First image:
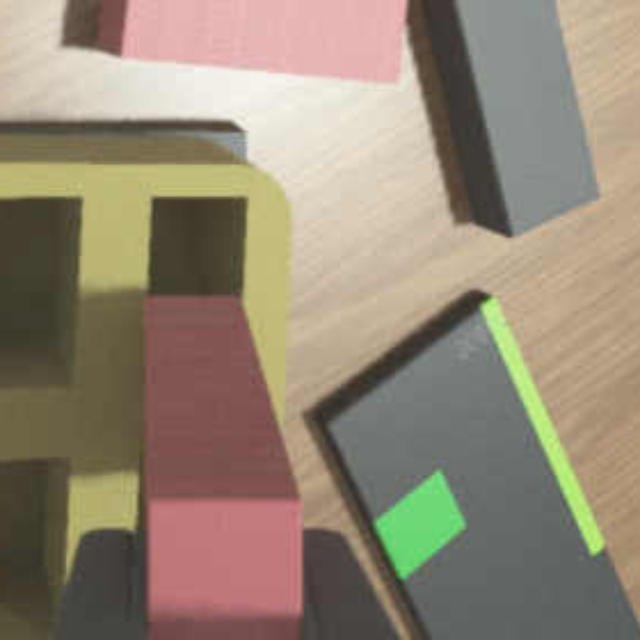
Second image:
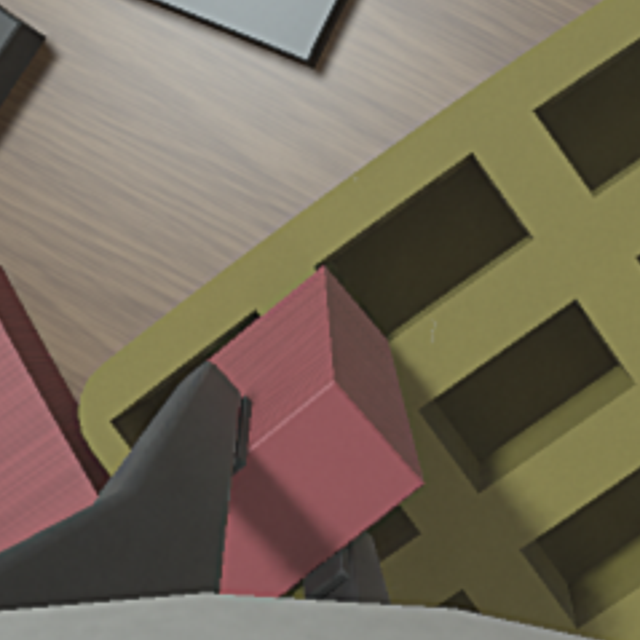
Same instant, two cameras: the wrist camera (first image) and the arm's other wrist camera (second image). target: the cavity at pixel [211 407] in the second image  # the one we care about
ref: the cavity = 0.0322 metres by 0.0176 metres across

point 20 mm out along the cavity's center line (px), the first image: (229, 329)
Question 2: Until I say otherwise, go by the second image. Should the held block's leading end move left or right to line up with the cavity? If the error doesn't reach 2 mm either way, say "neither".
left
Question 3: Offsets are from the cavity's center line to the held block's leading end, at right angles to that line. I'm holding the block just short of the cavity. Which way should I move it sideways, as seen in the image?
Left.
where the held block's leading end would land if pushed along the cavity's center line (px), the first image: (185, 376)
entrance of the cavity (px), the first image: (195, 289)
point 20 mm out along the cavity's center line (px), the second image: (185, 427)
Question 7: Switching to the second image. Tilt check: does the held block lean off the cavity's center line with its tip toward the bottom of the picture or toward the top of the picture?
up
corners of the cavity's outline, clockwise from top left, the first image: (151, 196), (248, 196), (240, 379), (142, 383)
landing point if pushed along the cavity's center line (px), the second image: (286, 359)
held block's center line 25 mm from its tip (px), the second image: (280, 409)
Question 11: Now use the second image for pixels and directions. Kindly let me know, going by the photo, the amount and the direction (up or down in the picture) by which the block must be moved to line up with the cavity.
Down, 7.9 mm
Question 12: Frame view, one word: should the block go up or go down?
down
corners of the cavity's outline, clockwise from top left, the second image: (109, 421), (255, 309), (318, 393), (170, 503)
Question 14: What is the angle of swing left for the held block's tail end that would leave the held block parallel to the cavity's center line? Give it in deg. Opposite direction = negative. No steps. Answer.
8
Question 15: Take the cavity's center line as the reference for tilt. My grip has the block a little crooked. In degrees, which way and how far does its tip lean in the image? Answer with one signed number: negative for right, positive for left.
8°
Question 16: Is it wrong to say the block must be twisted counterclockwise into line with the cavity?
Yes
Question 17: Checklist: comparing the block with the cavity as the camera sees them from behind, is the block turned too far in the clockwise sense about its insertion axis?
No
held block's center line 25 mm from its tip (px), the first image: (201, 459)
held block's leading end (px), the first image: (192, 387)
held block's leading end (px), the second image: (282, 362)
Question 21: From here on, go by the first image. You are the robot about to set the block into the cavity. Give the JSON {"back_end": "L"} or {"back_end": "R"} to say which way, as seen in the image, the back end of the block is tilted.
{"back_end": "L"}
